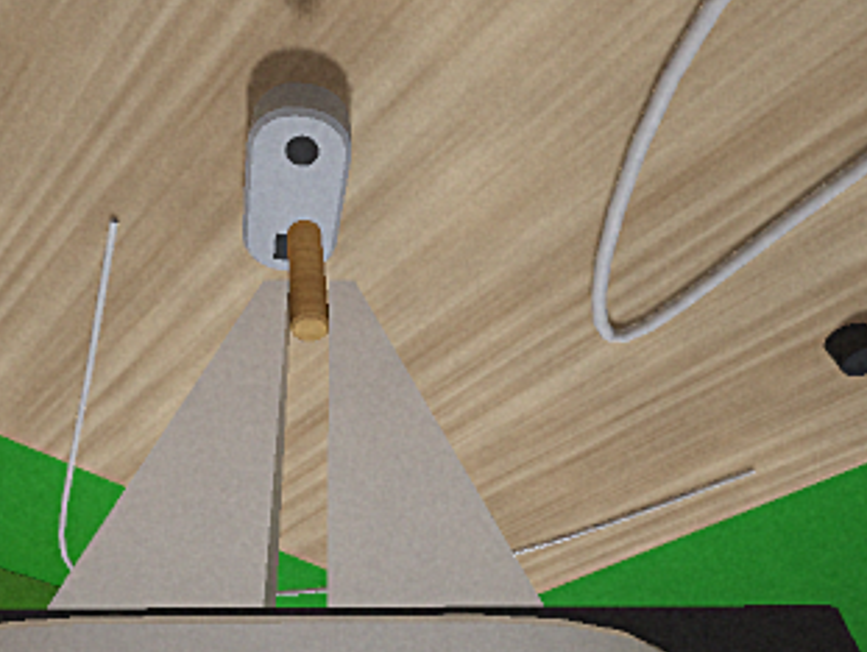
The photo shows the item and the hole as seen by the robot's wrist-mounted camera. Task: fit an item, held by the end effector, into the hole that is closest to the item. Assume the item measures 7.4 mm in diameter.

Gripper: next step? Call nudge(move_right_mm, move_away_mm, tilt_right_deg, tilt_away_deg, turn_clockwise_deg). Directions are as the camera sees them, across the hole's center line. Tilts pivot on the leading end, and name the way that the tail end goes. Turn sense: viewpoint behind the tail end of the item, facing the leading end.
nudge(-1.6, -0.6, -4, 1, 0)

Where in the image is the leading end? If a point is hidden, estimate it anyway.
[304, 231]

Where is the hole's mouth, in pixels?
[302, 151]

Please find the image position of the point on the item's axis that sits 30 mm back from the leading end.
[310, 328]

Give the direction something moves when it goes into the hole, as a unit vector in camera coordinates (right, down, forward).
[0.00, -0.67, 0.75]

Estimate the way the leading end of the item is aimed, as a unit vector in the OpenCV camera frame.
[-0.07, -0.66, 0.75]

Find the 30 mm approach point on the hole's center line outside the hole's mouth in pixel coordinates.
[297, 219]

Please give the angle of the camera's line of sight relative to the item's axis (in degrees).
36 degrees

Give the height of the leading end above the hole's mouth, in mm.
33 mm

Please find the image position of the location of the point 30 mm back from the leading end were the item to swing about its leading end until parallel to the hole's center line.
[298, 329]

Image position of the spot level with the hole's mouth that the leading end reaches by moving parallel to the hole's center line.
[308, 153]

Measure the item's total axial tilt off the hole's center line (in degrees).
4 degrees
